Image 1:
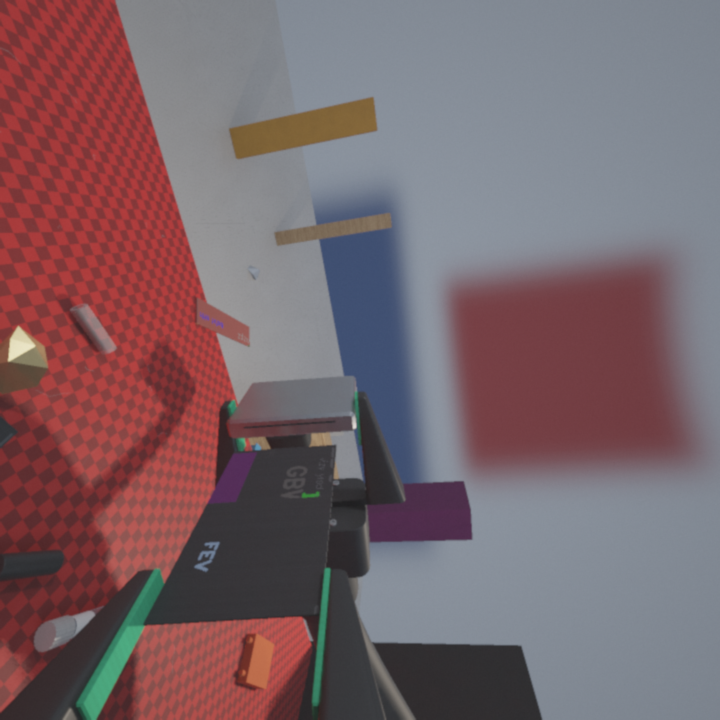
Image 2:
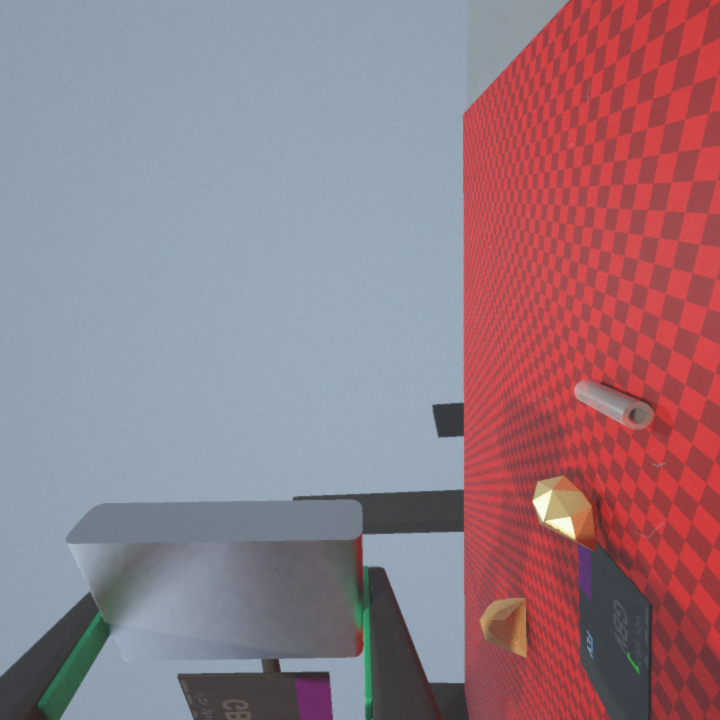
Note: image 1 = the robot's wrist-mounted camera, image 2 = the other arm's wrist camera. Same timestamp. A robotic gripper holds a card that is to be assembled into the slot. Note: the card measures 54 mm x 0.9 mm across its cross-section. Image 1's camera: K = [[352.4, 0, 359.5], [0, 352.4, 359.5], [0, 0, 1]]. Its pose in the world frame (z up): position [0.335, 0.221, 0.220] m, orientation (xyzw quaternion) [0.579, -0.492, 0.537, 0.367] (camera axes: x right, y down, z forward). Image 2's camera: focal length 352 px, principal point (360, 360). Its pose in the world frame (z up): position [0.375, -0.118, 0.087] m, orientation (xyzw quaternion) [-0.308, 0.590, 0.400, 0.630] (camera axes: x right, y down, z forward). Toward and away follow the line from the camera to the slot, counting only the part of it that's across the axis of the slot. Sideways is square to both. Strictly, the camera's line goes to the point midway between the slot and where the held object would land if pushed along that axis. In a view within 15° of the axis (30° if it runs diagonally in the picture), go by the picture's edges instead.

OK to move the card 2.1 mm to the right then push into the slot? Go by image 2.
Yes. It's already straight, so go ahead.

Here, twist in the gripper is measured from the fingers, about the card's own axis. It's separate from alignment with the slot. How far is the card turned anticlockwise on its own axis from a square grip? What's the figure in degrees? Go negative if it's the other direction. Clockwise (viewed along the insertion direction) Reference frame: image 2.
5
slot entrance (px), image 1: (289, 424)
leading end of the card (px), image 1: (285, 448)
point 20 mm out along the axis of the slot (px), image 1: (282, 444)
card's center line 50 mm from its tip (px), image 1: (261, 524)
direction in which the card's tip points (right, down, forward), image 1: [-0.01, -0.37, 0.93]
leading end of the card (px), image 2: (253, 673)
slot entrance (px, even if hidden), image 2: (251, 633)
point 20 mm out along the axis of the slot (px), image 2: (258, 667)
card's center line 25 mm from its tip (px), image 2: (261, 710)
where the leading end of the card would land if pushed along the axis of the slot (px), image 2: (244, 635)
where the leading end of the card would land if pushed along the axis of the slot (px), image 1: (292, 425)

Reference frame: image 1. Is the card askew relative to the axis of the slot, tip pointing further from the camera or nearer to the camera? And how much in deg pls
0°
